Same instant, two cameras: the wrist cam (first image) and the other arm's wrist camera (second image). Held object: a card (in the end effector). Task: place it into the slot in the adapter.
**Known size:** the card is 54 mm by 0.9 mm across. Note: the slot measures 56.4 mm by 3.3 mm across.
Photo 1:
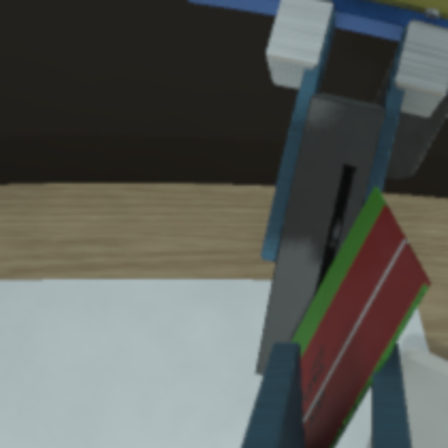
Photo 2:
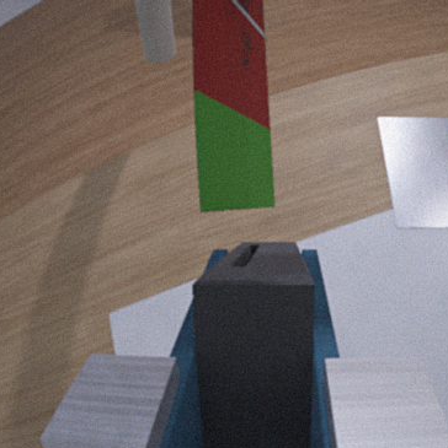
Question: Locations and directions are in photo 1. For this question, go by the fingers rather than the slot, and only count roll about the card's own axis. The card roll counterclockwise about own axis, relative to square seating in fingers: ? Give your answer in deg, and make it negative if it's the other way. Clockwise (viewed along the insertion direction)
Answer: -29
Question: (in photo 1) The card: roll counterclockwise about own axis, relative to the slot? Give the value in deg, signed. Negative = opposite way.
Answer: -15
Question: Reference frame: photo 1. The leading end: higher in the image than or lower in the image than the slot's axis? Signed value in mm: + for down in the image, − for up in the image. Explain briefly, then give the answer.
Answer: Leading end at (327, 276), slot at (327, 263)
Gap along the axis ≈ 11.9 mm
Pushed straight in, it lands at (329, 264)
Its miss has a component of 1.7 px down in the image
Scale that way ≈ 3.44 px/mm
Offset = 1.7 / 3.44 = 0.5 mm
Answer: 0.5
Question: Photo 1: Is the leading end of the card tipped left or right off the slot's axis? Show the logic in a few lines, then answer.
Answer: Leading end at (327, 276)
50 mm back along its center line: (332, 347)
If it were straight, that would be at (315, 345)
The difference has a component of 16.8 px right
At about 5.08 px/mm, that's 16.8 / 5.08 = 3.3 mm
Its tail end leans asin(3.3 / 50) = 4° that way, so its leading end points left
Answer: Left
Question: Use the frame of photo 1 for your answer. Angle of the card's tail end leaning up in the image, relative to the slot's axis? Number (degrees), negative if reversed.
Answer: -1
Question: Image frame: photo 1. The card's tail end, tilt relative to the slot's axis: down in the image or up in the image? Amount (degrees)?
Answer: Down, 1°
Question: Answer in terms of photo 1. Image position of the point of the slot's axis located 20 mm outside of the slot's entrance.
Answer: (323, 283)
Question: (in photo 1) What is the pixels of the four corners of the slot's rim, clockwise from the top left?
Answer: (344, 164), (356, 167), (313, 355), (302, 352)
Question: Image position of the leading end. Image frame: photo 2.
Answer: (246, 209)
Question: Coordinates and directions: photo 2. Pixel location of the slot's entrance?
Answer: (248, 252)
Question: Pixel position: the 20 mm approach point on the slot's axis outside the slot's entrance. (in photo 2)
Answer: (248, 179)
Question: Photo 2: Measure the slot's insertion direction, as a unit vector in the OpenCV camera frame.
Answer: [-0.01, 0.98, 0.21]
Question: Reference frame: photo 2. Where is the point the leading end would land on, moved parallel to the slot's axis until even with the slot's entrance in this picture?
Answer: (246, 252)
